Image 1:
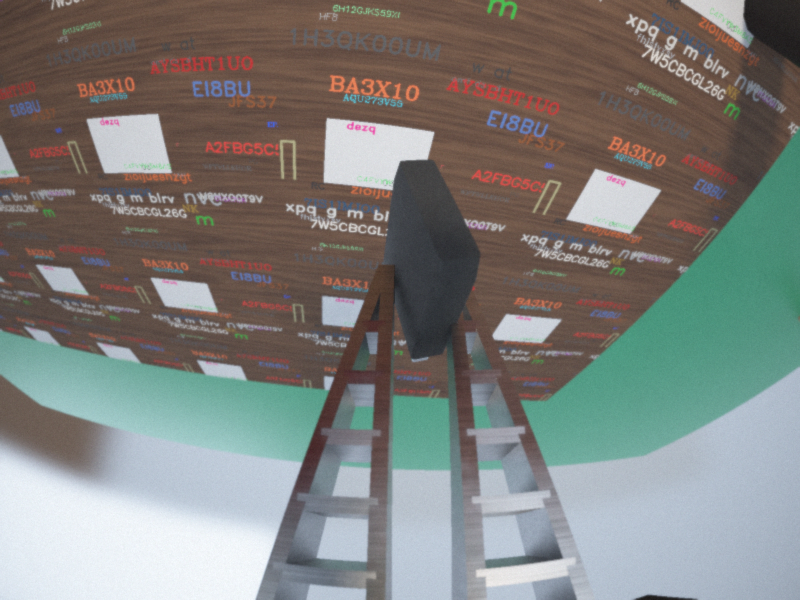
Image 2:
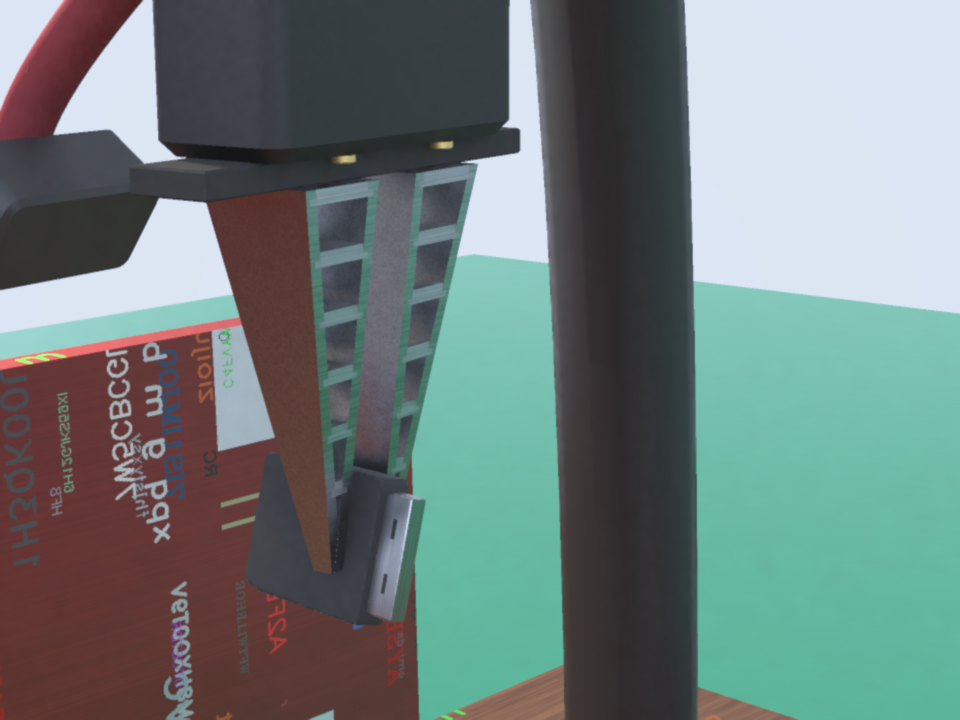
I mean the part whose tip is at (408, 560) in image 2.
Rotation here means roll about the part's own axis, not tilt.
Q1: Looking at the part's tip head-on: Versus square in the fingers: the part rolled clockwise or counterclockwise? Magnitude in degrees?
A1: 15° clockwise
